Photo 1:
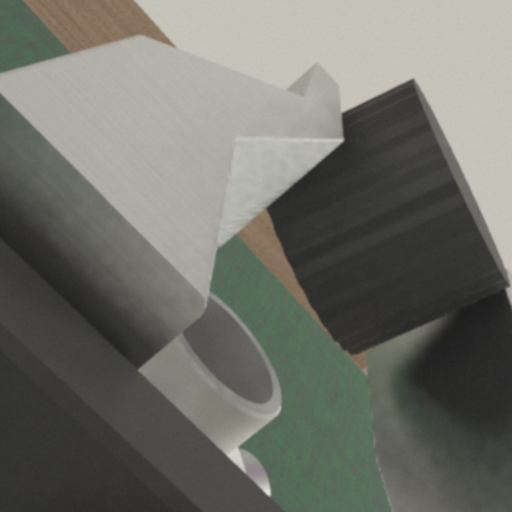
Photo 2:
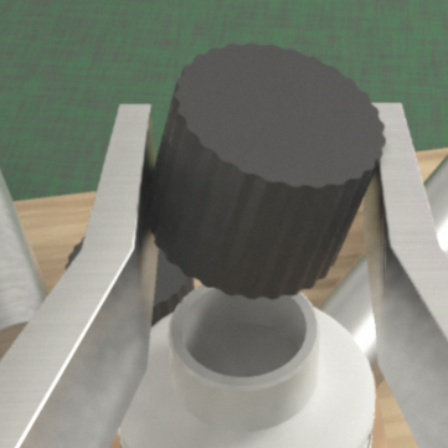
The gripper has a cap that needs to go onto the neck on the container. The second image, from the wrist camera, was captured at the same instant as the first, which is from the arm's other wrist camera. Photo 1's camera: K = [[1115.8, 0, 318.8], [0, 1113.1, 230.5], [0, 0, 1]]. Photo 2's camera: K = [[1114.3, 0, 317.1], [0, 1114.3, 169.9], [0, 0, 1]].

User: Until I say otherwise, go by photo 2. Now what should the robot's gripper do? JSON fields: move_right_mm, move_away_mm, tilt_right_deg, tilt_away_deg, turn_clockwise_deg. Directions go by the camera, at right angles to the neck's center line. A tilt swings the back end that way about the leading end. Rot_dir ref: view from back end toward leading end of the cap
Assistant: {"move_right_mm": -0.3, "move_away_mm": -7.8, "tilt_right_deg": -15, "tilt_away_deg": 1, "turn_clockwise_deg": 0}
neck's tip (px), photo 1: (223, 343)
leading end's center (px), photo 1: (309, 252)
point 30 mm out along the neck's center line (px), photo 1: (397, 199)
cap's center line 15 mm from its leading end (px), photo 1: (410, 205)
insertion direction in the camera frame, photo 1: [-0.74, 0.62, 0.23]
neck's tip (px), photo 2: (244, 327)
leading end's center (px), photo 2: (243, 222)
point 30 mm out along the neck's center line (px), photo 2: (240, 183)
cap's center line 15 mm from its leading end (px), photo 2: (268, 150)
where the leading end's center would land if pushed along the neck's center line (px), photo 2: (245, 289)
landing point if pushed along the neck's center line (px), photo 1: (229, 319)
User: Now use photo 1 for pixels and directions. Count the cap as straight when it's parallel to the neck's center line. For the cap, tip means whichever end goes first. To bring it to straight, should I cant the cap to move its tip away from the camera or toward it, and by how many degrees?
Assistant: Tip away from the camera, 3°
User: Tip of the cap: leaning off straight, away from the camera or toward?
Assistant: Toward
